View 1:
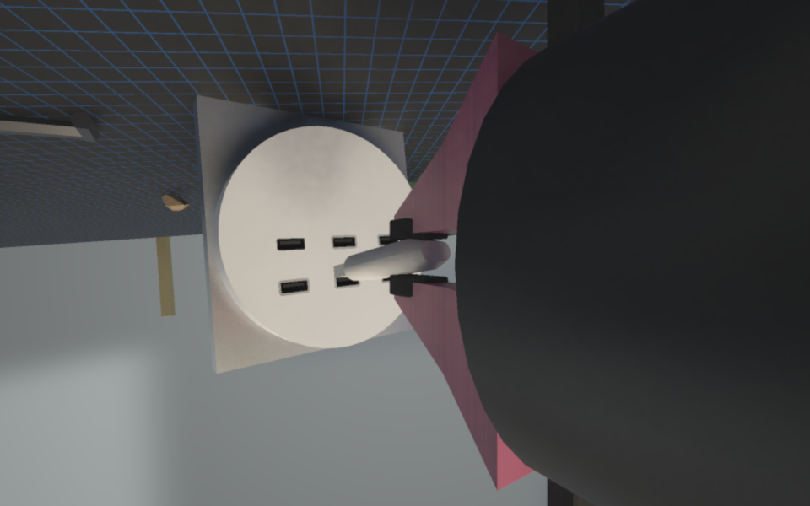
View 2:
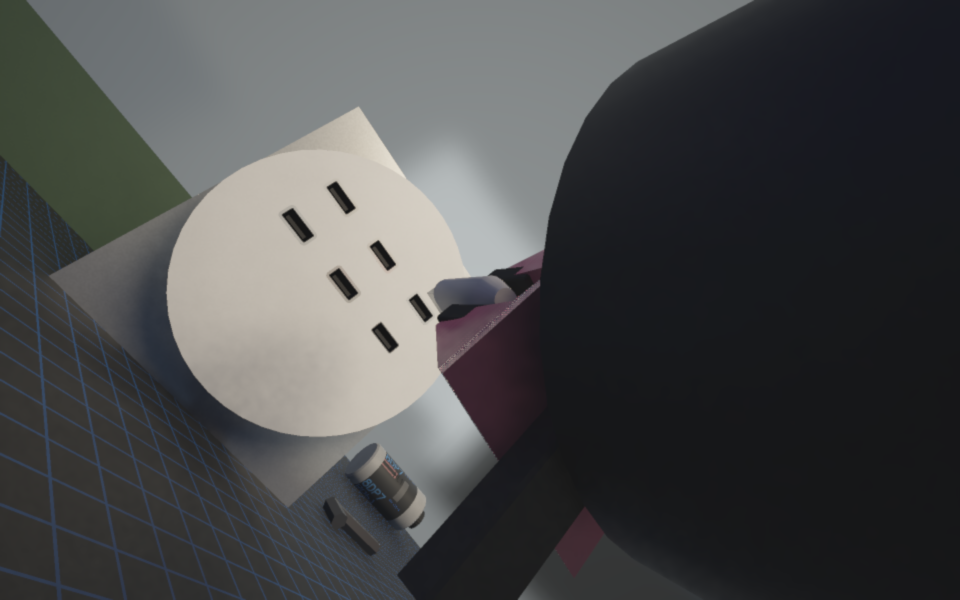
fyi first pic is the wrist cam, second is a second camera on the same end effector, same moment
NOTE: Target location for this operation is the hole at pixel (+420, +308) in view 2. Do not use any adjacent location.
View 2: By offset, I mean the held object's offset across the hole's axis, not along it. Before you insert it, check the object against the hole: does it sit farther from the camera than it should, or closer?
Closer
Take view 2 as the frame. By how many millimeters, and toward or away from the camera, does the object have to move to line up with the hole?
8.5 mm away from the camera.
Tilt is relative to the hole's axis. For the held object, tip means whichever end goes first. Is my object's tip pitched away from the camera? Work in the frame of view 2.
Yes.
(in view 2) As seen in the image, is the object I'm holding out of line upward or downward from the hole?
upward
